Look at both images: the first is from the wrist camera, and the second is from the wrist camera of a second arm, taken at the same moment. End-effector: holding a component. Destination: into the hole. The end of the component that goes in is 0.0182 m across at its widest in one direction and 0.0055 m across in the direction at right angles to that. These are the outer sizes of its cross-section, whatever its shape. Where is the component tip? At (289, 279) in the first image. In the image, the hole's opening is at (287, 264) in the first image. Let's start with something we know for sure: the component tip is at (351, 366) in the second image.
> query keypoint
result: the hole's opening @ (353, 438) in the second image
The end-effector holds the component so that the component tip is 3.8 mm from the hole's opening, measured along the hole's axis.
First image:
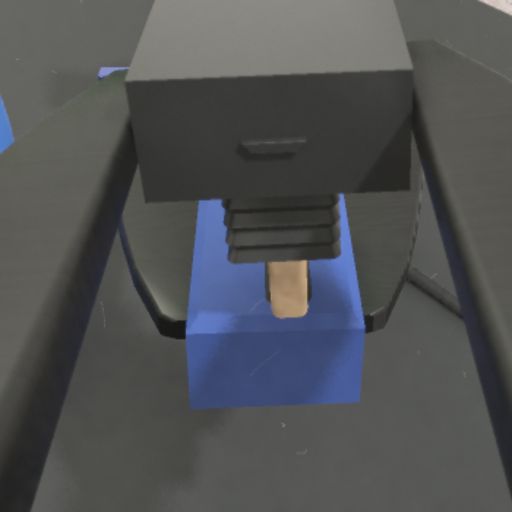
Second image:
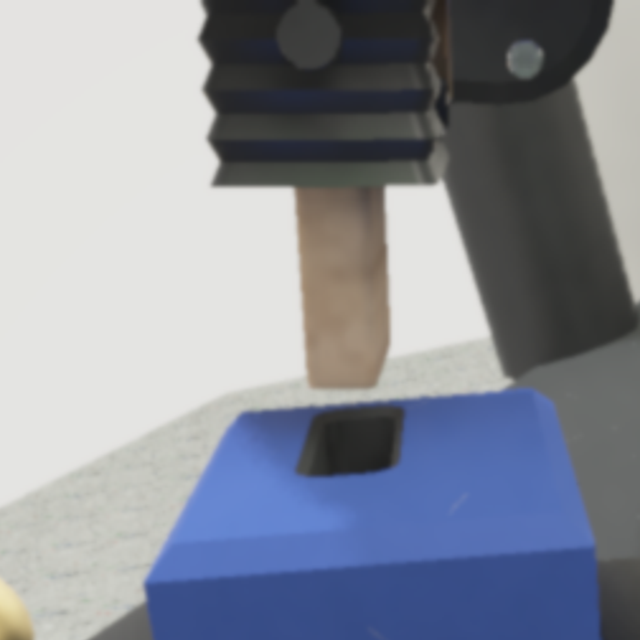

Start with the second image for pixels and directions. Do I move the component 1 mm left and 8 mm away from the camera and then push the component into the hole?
Not yet. That move goes the wrong way. Swing the component's back end 4° left, pivoting on its leading end. Turn it 2° counterclockwise, as seen from its back end. Shift the component 1 mm left and 8 mm toward the camera. Then slide it straight in.
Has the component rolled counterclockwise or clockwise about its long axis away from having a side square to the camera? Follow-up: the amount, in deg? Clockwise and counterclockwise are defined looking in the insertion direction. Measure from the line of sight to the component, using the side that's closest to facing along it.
6° clockwise
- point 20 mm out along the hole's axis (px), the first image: (288, 167)
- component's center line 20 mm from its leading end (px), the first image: (283, 176)
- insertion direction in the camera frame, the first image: [-0.04, 0.87, 0.49]
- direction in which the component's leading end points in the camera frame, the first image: [0.02, 0.86, 0.50]
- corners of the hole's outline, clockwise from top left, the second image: (323, 412), (396, 406), (388, 469), (303, 476)
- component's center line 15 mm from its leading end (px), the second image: (341, 171)
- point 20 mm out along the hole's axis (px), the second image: (320, 165)
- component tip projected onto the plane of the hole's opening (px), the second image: (357, 412)
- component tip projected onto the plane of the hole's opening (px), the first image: (289, 297)
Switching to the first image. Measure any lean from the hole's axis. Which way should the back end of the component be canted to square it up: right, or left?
It should be canted right.
